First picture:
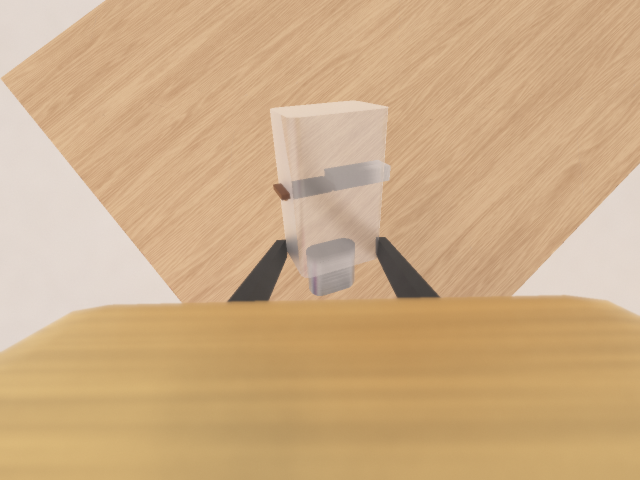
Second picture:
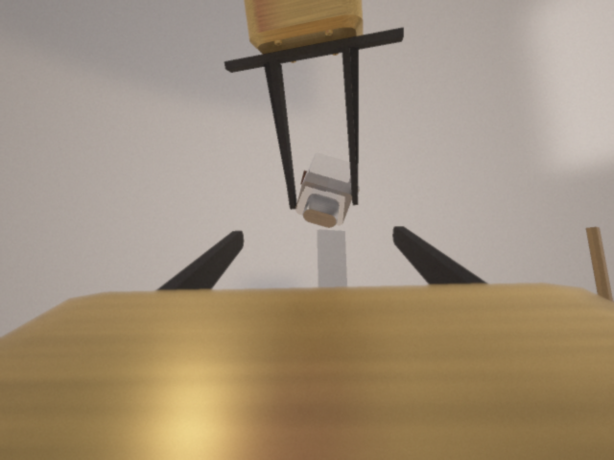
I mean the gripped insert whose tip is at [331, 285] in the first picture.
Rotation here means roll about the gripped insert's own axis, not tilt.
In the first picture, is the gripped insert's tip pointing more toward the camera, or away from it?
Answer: away
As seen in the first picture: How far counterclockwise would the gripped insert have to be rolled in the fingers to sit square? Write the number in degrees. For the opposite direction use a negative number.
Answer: -23
